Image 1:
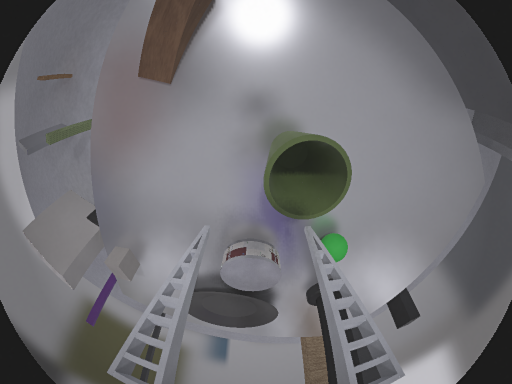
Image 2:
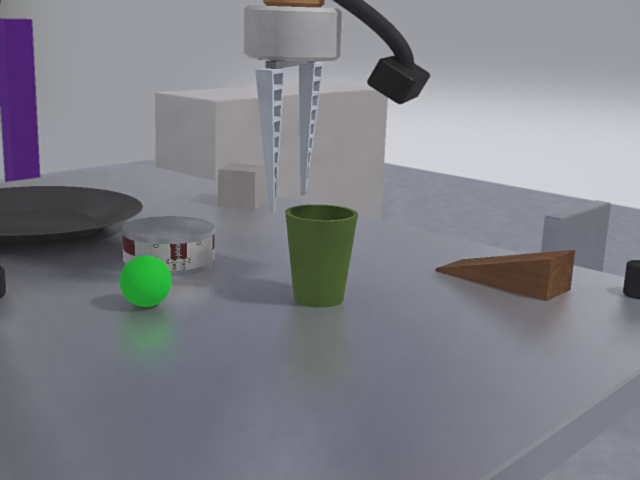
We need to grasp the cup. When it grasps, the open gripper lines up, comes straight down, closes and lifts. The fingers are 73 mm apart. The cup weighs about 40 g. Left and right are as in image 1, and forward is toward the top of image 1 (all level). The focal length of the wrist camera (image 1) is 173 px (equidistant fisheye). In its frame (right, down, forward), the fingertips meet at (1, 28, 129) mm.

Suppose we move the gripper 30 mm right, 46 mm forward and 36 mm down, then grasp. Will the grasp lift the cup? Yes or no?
Yes

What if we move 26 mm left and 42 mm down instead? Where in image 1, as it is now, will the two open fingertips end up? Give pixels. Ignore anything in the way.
(195, 199) and (268, 200)

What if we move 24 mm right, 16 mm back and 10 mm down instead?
(242, 234) and (324, 232)
